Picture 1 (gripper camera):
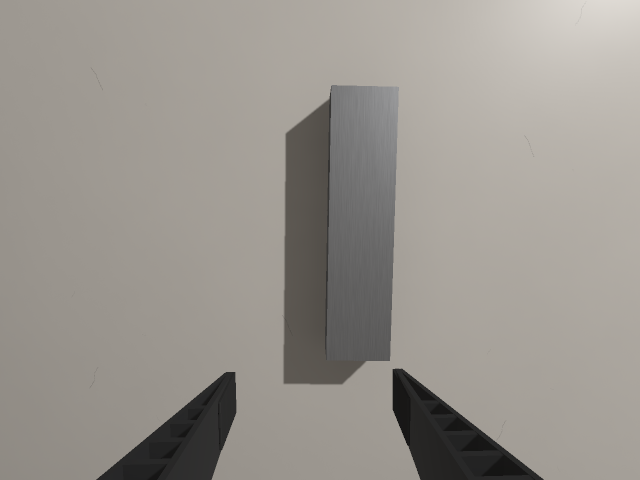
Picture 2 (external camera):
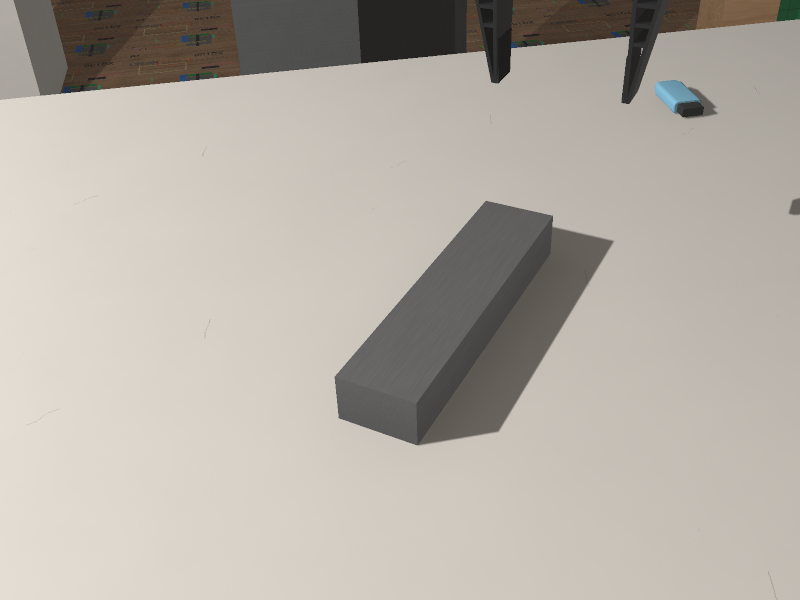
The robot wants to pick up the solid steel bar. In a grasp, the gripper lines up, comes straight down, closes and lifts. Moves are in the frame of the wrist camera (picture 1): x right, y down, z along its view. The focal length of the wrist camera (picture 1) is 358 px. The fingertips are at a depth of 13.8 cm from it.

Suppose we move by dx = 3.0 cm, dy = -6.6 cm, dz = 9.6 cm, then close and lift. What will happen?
It's held firmly, and lifts cleanly.

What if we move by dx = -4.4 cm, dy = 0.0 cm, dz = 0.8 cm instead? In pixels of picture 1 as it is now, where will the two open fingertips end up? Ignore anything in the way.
(132, 384) and (281, 381)

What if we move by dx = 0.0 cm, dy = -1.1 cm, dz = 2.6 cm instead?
(249, 343) and (380, 341)

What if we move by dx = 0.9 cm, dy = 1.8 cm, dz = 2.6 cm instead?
(269, 407) and (400, 404)

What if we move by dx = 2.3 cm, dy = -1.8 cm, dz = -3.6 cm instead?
(286, 381) and (498, 377)

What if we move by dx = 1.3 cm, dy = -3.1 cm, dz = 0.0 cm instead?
(270, 311) and (425, 308)

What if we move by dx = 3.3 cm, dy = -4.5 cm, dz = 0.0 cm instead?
(321, 275) and (476, 273)

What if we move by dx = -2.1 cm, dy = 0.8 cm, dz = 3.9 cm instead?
(211, 374) and (333, 372)
